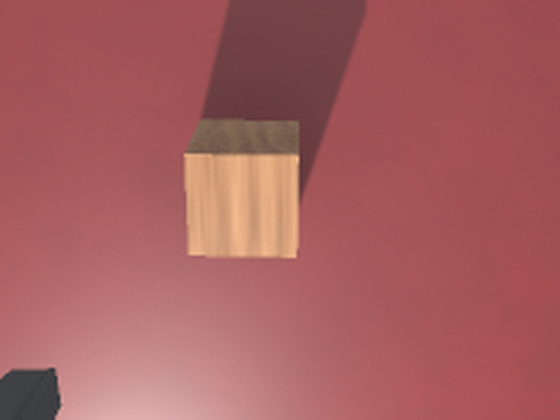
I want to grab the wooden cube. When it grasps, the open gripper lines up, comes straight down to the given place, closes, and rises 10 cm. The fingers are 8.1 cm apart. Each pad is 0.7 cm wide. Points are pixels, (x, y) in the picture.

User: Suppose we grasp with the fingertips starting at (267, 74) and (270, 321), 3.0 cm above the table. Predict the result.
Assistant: It's held firmly, and lifts cleanly.
